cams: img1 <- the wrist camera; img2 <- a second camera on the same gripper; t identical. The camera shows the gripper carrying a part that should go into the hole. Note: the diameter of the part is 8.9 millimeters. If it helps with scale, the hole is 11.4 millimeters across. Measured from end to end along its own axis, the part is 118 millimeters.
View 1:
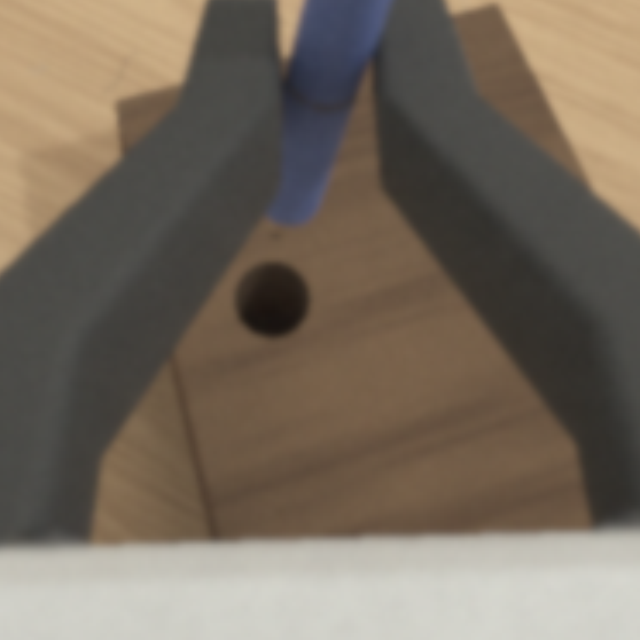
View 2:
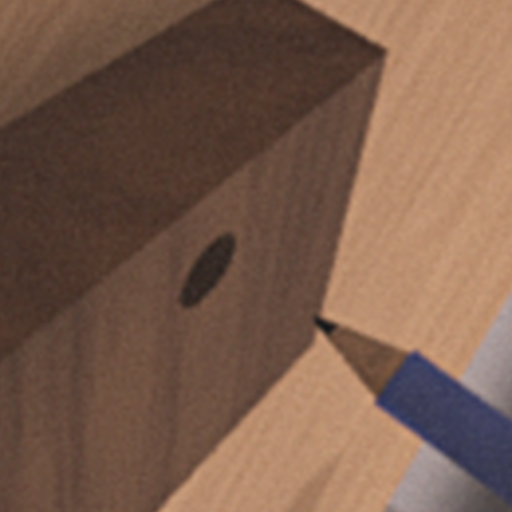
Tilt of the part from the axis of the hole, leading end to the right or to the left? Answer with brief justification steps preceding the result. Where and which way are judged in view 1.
Leading end at (275, 235)
50 mm back along its center line: (331, 49)
If it were straight, that would be at (287, 36)
The difference has a component of 44.4 px to the right
At about 8.9 px/mm, that's 44.4 / 8.9 = 5.0 mm
Its tail end leans asin(5.0 / 50) = 6° that way, so its leading end points to the left
Final answer: Left
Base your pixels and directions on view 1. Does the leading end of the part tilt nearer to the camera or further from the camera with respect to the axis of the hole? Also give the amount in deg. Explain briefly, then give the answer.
If it were straight, the part would be seen about 25° from end-on
It's seen about 24° from end-on
Its tail end leans 25 - 24 = 1° nearer to the camera, so its leading end points further from the camera
Final answer: Further, 1°
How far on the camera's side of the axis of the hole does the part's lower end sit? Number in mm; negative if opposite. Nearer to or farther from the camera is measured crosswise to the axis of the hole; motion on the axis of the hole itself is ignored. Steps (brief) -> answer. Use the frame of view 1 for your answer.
View 1: leading end at (275, 235), hole at (272, 299)
View 2: leading end at (314, 318), hole at (208, 270)
Let g be the gap along the axis, d the offset away from view 1's camera, and s the offset to the right in view 1
s ≈ -0.1 mm
In view 1 it looks 8.3 mm out along the axis: 0.38 g + 0.93 d = 8.3
In view 2 it looks 14.3 mm out along the axis: 0.94 g + 0.29 d + 0.19 s = 14.3
Solving: g = 14.3 mm, d = 3.1 mm
Final answer: -3.1
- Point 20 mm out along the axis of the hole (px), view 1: (276, 238)
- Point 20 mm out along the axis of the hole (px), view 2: (340, 348)
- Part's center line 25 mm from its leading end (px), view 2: (468, 431)
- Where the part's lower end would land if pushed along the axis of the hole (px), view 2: (222, 263)
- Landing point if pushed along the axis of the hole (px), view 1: (272, 278)
